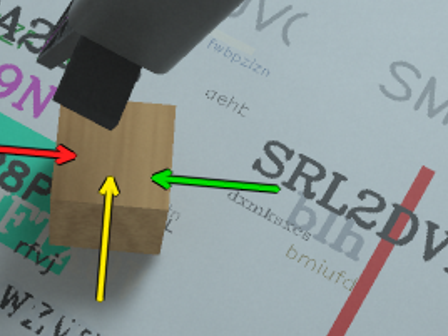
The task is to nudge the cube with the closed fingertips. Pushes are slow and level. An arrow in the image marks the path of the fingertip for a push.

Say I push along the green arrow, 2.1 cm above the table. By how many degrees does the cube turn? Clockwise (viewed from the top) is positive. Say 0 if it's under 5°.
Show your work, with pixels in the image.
The push goes from (276, 189) to (154, 177).
In the image, it goes mostly left.
The center of mass is at (111, 176).
The push's line passes through the center of mass.
Pushing left, through the center of mass, slides it with almost no turn.
Answer: 0
